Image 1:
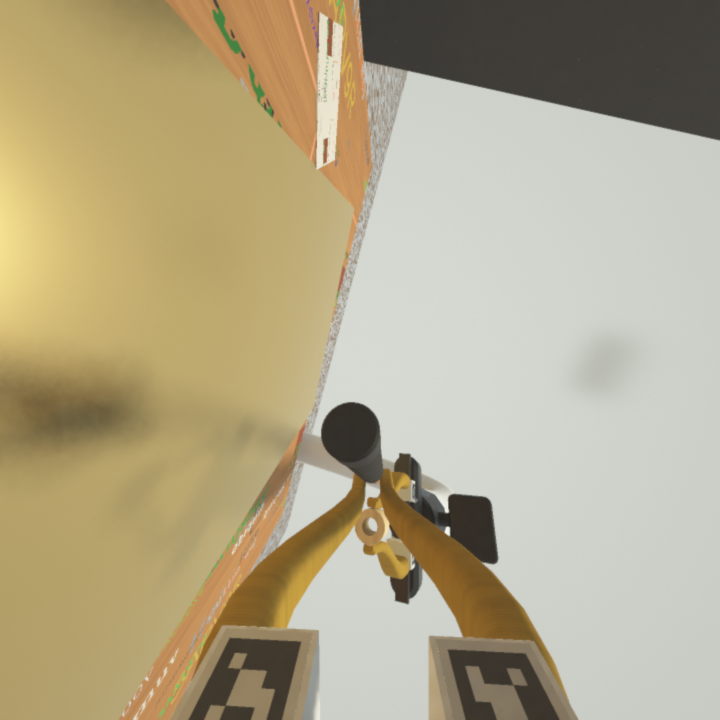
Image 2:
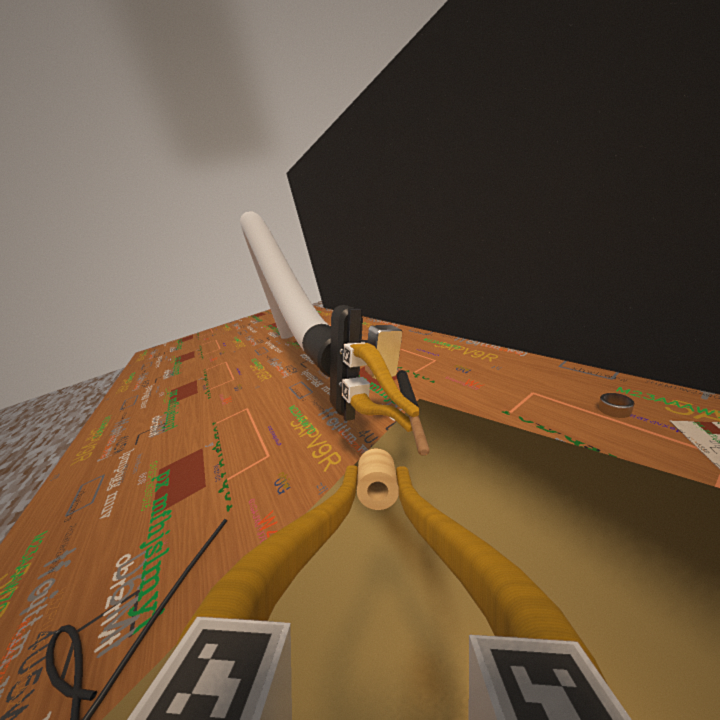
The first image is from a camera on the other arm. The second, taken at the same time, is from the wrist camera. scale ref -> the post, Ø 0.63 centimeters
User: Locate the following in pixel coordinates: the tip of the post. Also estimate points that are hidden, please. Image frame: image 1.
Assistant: (375, 478)

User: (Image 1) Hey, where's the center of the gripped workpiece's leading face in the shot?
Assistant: (369, 526)

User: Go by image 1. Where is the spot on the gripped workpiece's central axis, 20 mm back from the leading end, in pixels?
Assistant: (375, 523)

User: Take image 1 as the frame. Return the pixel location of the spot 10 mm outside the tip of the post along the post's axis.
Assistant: (376, 479)

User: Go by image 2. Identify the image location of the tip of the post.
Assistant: (424, 452)

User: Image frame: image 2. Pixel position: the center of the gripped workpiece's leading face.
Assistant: (376, 464)

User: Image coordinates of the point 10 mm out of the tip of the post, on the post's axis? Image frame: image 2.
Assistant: (427, 465)

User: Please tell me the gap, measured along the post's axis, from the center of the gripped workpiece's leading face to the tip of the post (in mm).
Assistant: 8 mm

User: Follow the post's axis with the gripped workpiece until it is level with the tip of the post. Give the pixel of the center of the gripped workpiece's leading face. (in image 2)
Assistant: (376, 454)

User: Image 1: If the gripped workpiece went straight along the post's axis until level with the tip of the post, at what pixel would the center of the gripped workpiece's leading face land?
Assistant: (368, 528)

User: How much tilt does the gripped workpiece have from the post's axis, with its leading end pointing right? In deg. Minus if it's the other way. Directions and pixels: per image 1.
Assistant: -8

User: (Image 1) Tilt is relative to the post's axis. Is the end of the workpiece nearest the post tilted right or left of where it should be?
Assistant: left

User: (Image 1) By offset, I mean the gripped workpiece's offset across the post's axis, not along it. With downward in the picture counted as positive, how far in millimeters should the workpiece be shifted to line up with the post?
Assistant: -25 mm

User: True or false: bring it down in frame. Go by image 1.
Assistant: False

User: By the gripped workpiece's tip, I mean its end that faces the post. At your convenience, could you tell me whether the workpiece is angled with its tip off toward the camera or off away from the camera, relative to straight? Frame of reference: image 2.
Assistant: Away

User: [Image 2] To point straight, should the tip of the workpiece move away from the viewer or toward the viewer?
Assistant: toward

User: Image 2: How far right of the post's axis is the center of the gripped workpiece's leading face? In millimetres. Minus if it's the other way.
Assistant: -25

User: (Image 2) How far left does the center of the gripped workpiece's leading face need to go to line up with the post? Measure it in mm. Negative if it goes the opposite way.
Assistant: -25
